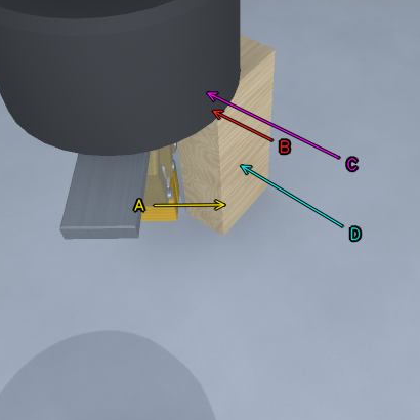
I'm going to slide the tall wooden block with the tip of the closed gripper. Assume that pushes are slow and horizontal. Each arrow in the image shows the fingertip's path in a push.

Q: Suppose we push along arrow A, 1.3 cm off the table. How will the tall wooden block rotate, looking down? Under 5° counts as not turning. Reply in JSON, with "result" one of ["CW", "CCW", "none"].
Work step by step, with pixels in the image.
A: The push goes from [154, 205] to [224, 204].
In the image, it goes mostly right.
The center of mass is at [226, 141]. Projected to the push's height, it's at [227, 183].
The push's line passes below the center of mass.
Pushing right, below the center of mass, turns it counterclockwise.
Answer: {"result": "CCW"}
